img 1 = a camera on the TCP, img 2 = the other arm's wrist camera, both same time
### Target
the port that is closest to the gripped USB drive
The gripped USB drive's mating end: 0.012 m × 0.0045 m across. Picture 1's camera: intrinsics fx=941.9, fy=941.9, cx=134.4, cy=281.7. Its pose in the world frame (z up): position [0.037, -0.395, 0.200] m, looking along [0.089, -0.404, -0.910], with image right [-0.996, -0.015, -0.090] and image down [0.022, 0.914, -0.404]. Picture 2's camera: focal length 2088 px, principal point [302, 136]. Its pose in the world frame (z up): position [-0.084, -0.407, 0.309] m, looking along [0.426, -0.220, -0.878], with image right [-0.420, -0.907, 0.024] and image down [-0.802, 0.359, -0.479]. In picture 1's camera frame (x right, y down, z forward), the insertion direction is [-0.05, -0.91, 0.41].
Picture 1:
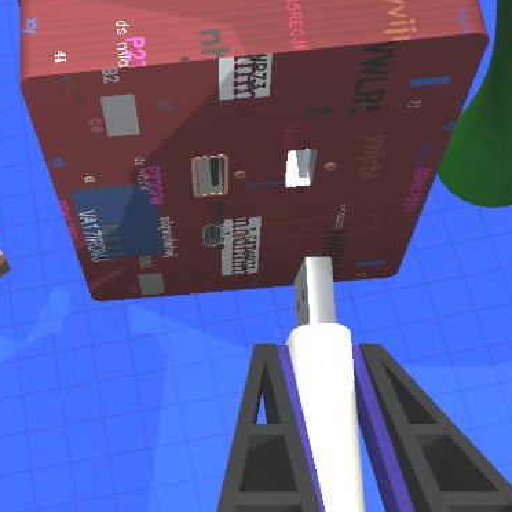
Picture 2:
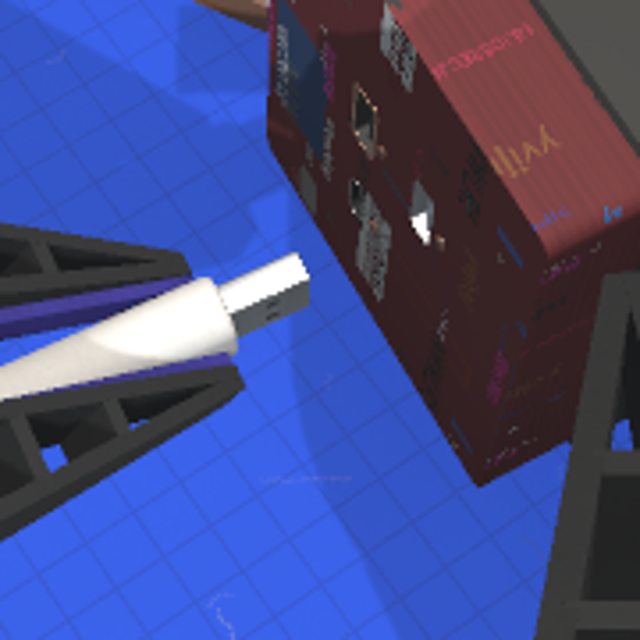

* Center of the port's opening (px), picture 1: [300, 168]
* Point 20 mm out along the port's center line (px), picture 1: [314, 270]

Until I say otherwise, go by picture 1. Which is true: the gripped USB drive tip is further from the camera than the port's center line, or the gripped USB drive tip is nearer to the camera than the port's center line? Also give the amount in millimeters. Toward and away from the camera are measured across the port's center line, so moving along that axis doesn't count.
Further, 3.0 mm

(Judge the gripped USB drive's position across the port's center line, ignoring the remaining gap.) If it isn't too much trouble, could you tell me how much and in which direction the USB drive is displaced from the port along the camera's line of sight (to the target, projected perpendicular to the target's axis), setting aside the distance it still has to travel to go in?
3.0 mm away from the camera
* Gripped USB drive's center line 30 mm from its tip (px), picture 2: [100, 369]

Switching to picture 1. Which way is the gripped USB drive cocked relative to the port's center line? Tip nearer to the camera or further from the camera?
Nearer

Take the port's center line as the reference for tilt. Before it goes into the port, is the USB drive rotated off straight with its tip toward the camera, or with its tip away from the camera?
It's rotated with its tip toward the camera.
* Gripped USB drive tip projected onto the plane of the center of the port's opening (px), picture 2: [419, 221]
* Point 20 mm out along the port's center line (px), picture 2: [293, 274]
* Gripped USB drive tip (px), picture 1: [311, 269]

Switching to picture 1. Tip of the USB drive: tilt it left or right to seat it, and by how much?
Left by 4°

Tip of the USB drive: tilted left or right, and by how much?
Right by 4°

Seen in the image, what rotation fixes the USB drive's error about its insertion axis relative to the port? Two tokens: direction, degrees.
anticlockwise 5

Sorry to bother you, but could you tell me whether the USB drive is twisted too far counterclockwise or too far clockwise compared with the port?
Clockwise
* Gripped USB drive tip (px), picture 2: [303, 278]

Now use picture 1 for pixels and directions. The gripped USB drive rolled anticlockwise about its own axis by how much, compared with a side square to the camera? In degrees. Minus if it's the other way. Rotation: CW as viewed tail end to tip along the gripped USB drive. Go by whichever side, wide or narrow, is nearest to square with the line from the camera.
-11
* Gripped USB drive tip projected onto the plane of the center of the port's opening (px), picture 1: [298, 177]
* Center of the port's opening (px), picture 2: [421, 212]
